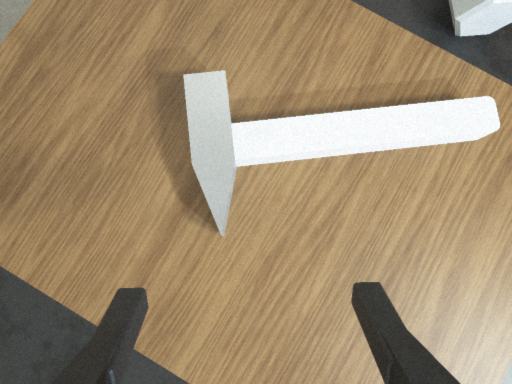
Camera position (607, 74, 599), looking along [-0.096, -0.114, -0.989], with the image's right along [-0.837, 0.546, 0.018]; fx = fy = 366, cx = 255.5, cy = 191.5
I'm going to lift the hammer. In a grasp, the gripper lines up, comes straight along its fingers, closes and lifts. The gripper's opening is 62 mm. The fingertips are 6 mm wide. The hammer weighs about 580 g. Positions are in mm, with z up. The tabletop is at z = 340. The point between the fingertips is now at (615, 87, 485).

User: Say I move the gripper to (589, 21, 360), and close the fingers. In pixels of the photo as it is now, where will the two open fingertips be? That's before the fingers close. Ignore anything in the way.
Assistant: (181, 165) and (274, 163)

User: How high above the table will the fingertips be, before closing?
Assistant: 20 mm

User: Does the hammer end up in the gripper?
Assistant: Yes

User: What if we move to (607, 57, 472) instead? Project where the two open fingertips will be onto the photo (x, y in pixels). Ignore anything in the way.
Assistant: (135, 205) and (312, 202)

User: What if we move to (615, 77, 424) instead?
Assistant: (173, 263) and (304, 260)

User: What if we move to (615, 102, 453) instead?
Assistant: (191, 321) and (351, 317)

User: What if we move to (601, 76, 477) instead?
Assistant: (173, 243) and (360, 239)

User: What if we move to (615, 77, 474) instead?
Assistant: (140, 267) and (325, 263)
